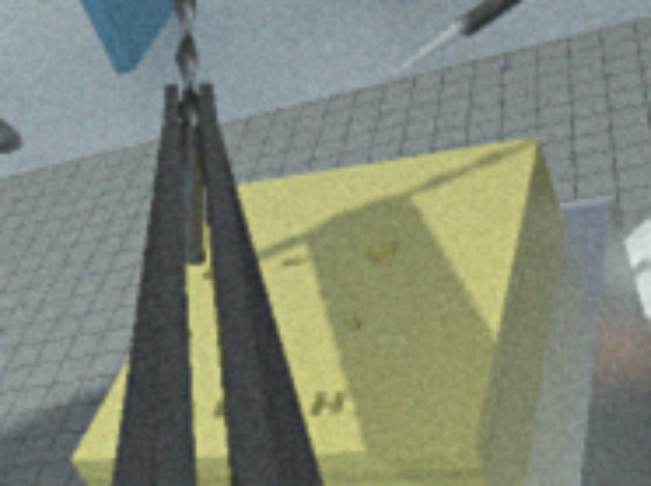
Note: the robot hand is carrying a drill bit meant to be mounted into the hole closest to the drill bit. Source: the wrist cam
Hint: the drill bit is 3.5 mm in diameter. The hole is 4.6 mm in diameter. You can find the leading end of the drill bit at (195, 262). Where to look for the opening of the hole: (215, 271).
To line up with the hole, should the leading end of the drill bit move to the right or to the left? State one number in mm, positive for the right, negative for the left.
2.4
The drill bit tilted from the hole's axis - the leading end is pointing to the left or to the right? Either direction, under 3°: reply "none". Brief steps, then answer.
Leading end at (195, 262)
30 mm back along its center line: (188, 93)
If it were straight, that would be at (121, 111)
The difference has a component of 68.4 px to the right
At about 6.43 px/mm, that's 68.4 / 6.43 = 10.6 mm
Its upper end leans asin(10.6 / 30) = 21° that way, so its leading end points to the left
So: Left
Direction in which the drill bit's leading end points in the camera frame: [0.03, 0.91, 0.41]
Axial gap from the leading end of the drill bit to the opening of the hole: 3.7 mm
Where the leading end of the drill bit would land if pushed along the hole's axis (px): (204, 279)
